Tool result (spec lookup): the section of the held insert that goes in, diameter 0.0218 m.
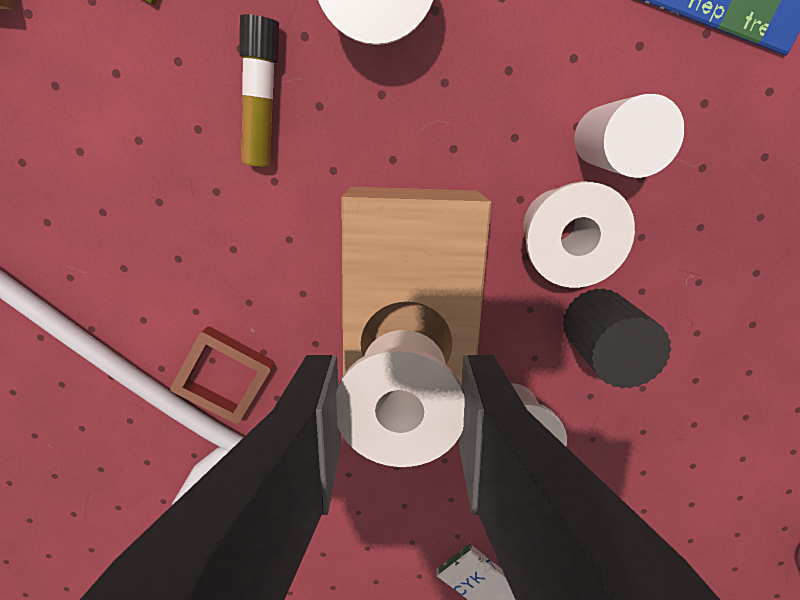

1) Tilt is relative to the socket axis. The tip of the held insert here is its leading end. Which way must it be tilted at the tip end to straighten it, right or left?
left
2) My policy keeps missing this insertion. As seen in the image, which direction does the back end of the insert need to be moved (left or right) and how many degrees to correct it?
Right, 3 degrees
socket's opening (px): [406, 344]
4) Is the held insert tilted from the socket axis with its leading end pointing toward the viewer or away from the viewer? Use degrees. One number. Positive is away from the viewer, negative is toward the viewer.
0
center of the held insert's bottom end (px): [404, 368]
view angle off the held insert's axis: 28°
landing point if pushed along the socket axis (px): [403, 346]
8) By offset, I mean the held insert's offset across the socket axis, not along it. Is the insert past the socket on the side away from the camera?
Yes
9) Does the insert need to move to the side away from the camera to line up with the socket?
No
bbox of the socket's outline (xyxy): [361, 301, 452, 385]
